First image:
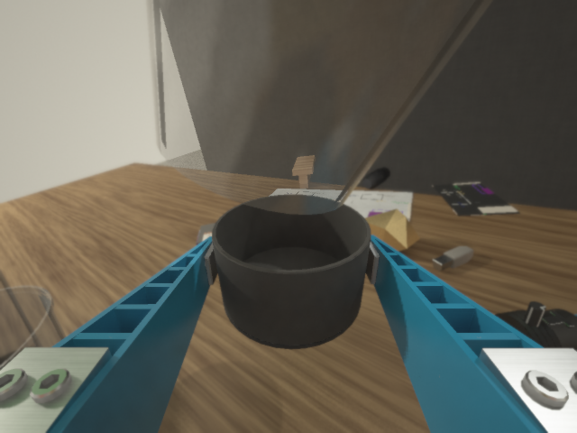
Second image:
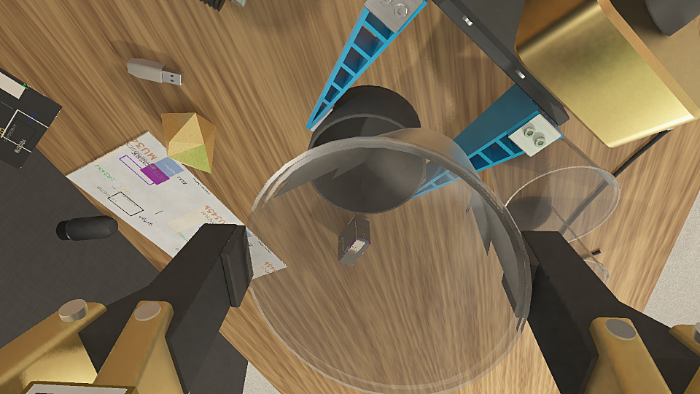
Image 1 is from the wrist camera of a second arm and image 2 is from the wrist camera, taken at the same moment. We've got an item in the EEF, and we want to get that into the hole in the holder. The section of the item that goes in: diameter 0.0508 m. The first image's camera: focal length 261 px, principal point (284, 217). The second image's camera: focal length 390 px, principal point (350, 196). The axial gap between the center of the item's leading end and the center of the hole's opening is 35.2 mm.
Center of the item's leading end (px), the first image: (260, 157)
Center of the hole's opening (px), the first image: (290, 223)
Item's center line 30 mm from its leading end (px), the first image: (300, 26)
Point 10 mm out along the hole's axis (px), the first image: (290, 201)
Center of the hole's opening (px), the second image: (365, 169)
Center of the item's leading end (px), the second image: (414, 184)
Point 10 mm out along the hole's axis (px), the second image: (364, 179)
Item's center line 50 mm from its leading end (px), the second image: (395, 231)
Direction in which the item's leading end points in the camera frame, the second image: [0.28, -0.33, 0.90]
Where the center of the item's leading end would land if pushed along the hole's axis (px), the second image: (411, 144)
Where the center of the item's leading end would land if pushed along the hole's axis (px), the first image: (267, 263)

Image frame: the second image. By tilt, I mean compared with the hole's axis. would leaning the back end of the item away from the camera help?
yes

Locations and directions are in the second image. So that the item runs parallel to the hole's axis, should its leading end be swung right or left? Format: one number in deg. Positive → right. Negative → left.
-11

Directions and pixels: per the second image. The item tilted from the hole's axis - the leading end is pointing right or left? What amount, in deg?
Right, 11°

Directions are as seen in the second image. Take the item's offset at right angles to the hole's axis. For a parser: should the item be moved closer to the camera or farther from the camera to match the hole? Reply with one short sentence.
It should be moved farther from the camera.

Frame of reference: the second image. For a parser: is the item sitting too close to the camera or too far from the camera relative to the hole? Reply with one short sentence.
It is too close to the camera.
